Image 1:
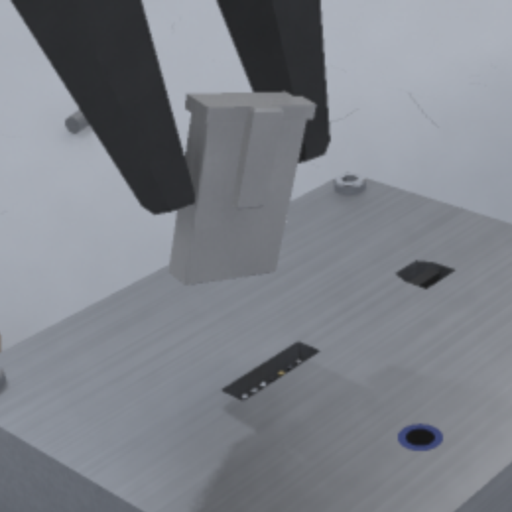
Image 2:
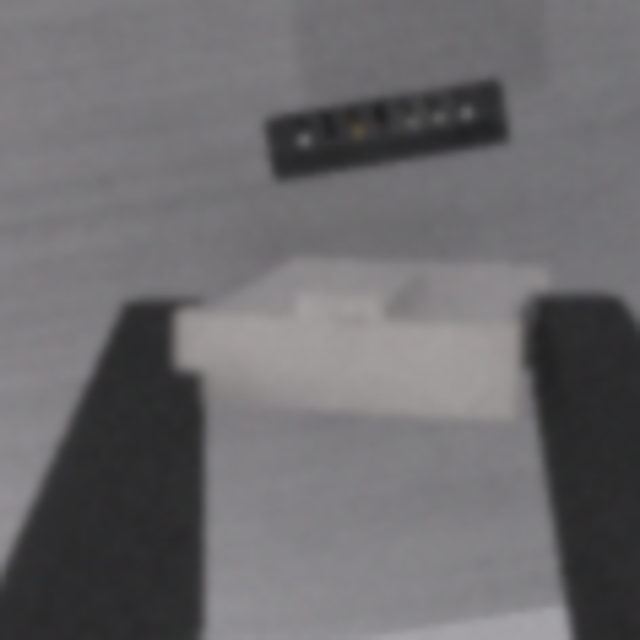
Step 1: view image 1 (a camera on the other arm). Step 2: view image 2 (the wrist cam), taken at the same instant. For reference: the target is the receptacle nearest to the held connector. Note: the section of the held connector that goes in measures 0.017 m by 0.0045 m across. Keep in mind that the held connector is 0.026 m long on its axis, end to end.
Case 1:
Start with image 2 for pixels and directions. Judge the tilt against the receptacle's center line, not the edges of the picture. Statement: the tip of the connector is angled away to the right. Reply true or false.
true
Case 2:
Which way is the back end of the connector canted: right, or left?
It's canted left.
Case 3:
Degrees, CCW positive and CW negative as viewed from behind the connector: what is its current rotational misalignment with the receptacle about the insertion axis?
-9°
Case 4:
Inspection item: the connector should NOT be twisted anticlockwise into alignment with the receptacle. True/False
False
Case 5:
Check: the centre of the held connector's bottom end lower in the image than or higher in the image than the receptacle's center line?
lower
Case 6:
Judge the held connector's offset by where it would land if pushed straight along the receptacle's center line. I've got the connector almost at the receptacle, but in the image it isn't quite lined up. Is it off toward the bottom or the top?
bottom
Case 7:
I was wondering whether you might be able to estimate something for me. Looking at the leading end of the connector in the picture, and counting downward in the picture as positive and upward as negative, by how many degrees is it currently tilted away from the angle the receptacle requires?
+6°
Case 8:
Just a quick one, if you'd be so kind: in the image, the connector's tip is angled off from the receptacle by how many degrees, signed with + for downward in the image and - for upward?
+6°
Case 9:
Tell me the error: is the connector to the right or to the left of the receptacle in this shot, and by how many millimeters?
To the right, 1.2 millimeters
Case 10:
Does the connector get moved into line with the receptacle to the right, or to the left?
left
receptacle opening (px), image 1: [271, 370]
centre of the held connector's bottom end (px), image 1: [223, 273]
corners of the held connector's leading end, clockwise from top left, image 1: [166, 272], [259, 260], [276, 273], [184, 286]
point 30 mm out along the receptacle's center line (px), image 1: [253, 182]
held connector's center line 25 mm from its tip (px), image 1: [252, 106]
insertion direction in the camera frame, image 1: [0.04, 0.77, 0.63]
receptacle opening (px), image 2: [387, 130]
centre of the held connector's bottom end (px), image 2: [418, 294]
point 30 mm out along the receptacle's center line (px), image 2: [426, 222]
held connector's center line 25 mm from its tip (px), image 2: [345, 362]
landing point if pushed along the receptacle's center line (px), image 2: [401, 247]
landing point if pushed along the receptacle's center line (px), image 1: [232, 350]
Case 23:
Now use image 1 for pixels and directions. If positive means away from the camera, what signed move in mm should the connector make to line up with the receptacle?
-6.6 mm
